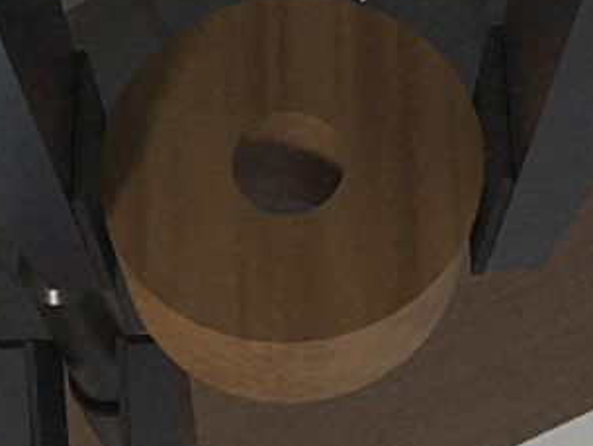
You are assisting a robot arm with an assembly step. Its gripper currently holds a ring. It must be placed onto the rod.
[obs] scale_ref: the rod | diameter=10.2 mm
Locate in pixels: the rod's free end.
x=56, y=255

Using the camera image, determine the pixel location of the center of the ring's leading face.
x=290, y=245

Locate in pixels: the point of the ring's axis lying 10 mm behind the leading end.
x=289, y=193

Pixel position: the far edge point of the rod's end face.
x=51, y=231

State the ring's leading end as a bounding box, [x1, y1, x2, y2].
[126, 96, 459, 402]

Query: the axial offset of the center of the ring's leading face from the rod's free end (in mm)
2.8 mm

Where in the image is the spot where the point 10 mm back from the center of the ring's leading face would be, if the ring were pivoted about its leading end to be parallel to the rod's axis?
x=289, y=193

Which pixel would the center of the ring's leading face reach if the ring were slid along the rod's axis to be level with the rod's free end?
x=290, y=258

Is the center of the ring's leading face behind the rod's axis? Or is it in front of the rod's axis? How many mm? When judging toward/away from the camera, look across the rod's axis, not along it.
In front, 7.6 mm

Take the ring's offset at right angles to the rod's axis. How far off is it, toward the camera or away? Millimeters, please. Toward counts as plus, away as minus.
+7.6 mm

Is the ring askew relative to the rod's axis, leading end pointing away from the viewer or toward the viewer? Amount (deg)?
0.0 deg
